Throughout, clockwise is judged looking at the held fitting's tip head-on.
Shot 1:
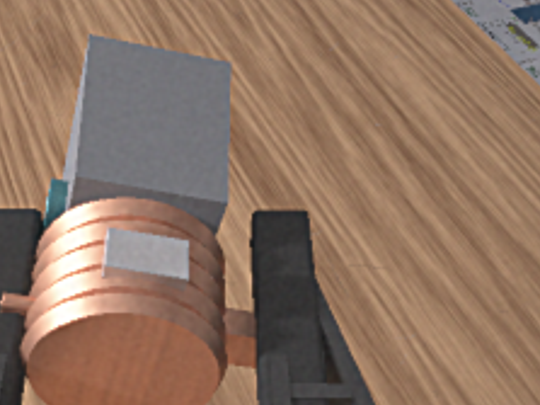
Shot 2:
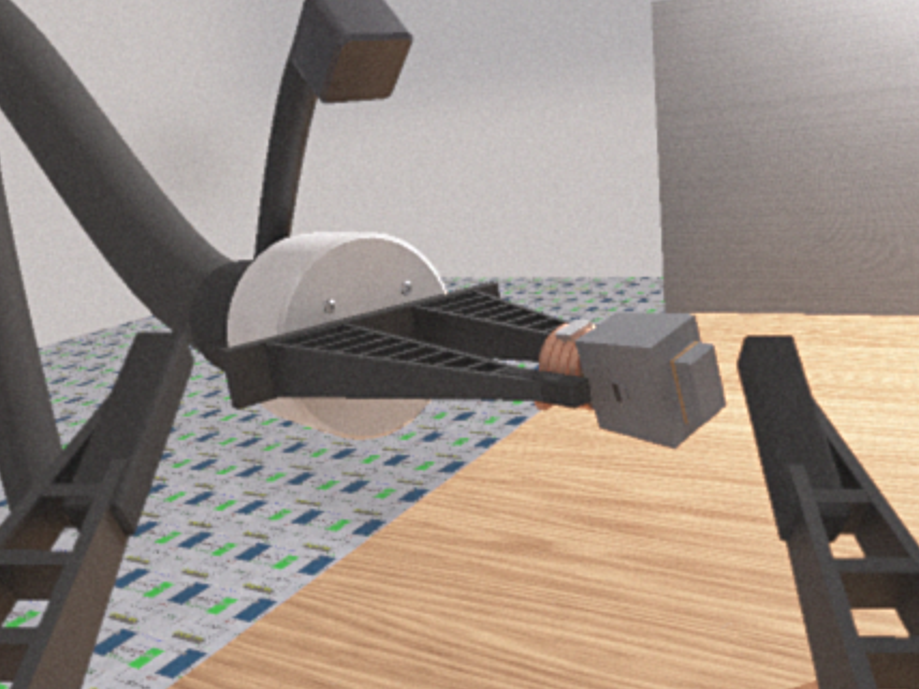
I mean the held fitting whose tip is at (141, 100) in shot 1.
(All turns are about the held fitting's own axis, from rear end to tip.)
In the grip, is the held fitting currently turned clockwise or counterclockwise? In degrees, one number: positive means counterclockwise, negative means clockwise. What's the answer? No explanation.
13.3
